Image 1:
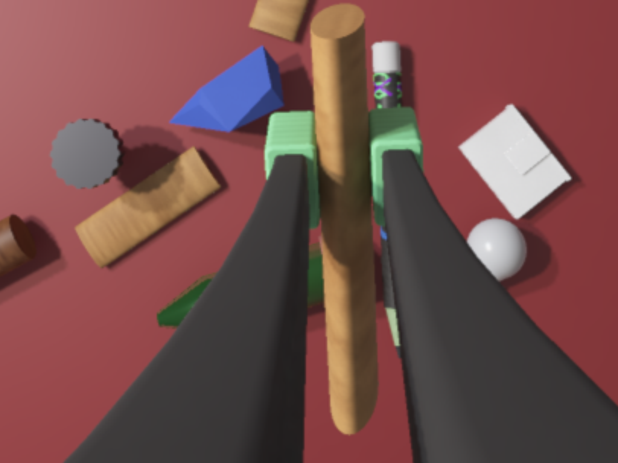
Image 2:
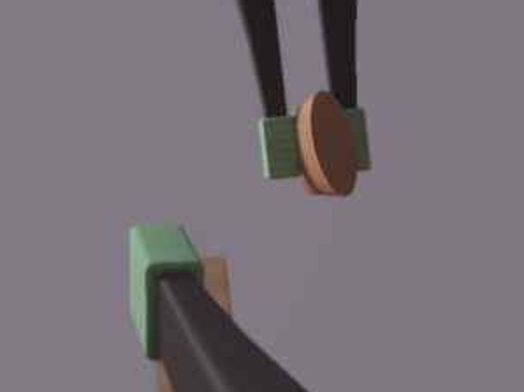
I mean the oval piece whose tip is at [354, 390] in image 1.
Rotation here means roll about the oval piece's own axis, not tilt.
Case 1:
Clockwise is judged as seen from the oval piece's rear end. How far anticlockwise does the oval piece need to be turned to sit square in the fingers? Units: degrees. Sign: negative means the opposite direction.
6
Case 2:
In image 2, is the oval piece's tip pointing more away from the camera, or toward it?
toward
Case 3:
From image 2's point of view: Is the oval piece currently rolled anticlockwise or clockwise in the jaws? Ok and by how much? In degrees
6° anticlockwise
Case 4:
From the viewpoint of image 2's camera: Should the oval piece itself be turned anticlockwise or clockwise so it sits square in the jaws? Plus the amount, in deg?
6° clockwise
